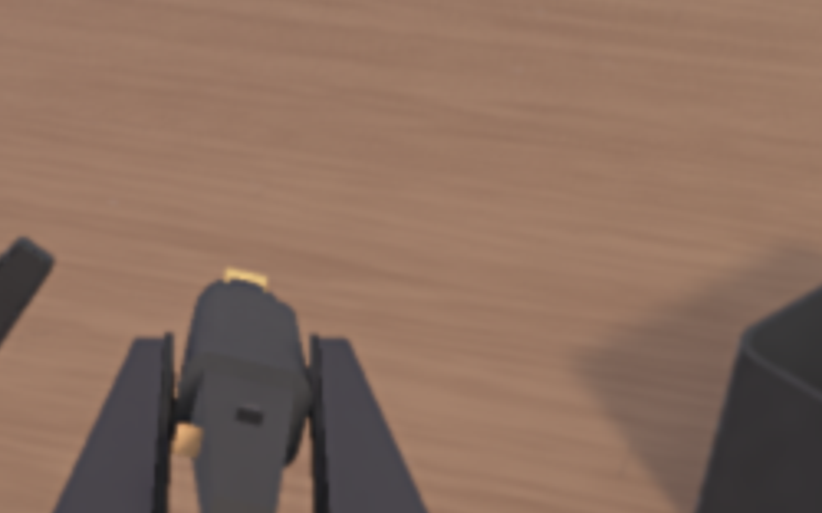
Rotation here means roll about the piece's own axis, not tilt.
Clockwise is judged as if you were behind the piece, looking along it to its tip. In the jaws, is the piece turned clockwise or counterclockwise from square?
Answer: clockwise
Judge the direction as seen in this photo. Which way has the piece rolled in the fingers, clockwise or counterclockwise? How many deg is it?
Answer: clockwise, 13°
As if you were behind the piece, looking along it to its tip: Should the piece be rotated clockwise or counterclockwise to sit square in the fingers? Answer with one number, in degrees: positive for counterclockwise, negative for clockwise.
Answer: 13
